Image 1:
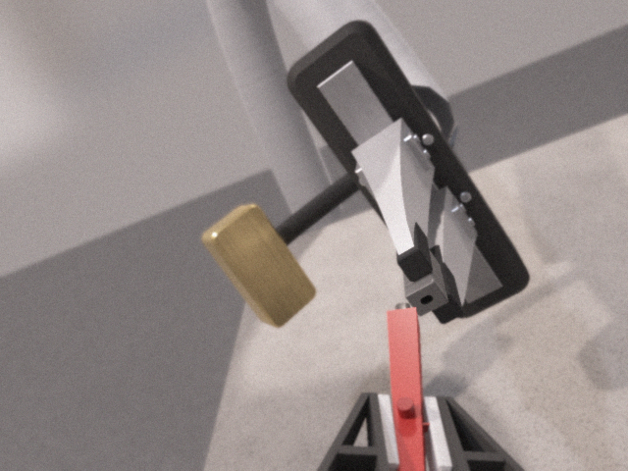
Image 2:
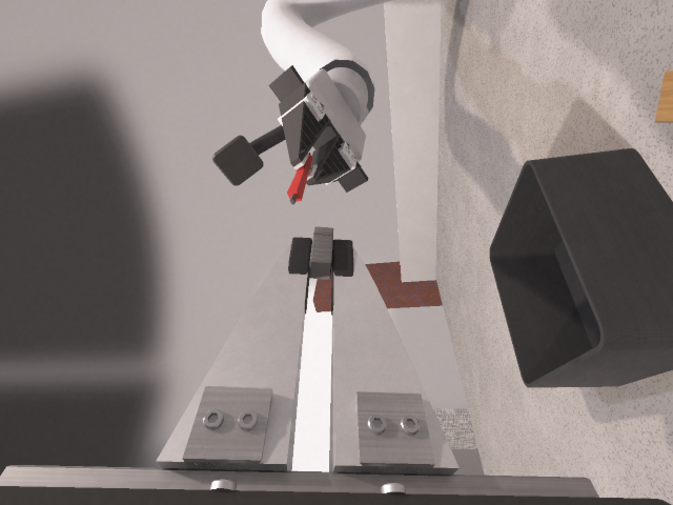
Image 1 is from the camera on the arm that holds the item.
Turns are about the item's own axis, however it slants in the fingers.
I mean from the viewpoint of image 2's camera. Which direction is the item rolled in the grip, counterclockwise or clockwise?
Clockwise
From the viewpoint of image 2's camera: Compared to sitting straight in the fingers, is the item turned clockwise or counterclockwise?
Clockwise
